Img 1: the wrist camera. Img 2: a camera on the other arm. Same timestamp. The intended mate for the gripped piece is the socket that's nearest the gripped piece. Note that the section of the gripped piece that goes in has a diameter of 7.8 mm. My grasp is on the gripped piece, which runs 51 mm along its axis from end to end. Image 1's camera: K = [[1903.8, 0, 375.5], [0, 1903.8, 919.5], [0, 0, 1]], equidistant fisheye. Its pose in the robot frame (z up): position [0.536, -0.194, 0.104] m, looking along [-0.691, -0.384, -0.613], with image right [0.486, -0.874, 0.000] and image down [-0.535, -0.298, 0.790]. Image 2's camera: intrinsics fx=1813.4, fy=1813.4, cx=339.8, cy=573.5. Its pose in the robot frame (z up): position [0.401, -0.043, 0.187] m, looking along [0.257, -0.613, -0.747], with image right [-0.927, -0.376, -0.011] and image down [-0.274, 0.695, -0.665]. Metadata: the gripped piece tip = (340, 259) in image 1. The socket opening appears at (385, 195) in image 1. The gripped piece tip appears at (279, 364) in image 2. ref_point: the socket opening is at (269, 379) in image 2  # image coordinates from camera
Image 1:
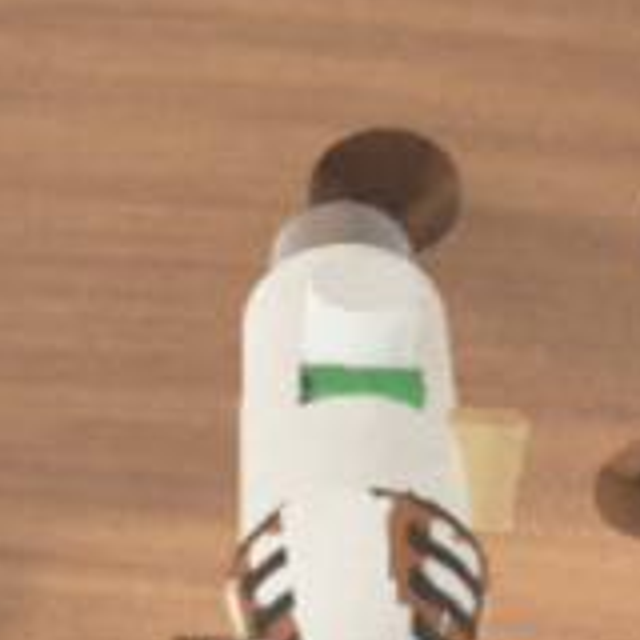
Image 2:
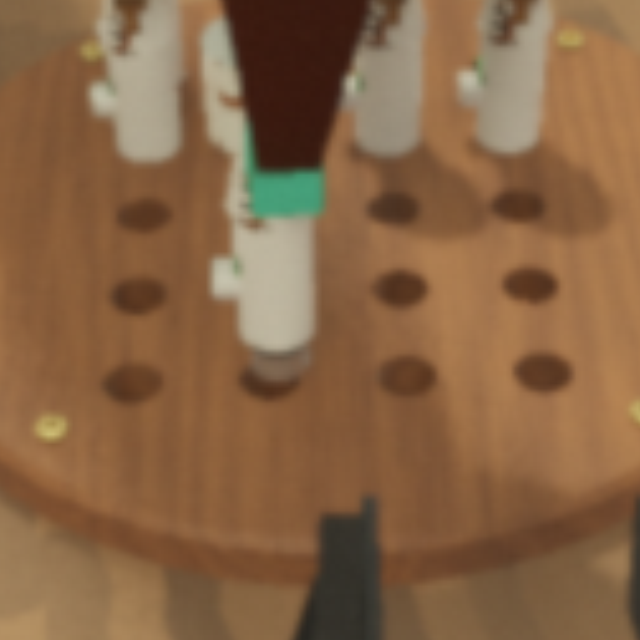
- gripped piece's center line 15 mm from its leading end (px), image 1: (349, 420)
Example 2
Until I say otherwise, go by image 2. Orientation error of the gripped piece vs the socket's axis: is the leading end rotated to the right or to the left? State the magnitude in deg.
0.1° right
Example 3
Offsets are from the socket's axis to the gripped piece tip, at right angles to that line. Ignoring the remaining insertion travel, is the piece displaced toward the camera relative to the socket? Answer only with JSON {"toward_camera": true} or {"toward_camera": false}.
{"toward_camera": true}
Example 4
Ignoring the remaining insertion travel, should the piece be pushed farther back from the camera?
Yes.
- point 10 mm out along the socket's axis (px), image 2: (267, 326)
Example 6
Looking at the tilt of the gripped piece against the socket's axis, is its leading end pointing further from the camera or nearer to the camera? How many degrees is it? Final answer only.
2.4° nearer
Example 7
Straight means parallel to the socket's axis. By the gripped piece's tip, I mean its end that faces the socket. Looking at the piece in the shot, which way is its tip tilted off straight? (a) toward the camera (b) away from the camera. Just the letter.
a
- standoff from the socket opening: 4.9 mm
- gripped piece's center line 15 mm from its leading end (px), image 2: (275, 279)
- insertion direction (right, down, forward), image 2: [0.01, 0.66, 0.75]
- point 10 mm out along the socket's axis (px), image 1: (386, 289)
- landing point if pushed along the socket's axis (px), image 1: (342, 214)
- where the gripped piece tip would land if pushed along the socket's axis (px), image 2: (280, 390)
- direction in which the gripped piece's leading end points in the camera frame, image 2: [0.01, 0.70, 0.72]
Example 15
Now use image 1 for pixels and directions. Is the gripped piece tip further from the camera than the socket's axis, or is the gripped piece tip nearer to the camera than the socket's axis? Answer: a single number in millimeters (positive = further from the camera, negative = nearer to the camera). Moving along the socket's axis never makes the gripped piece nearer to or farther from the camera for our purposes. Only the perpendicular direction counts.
1.3
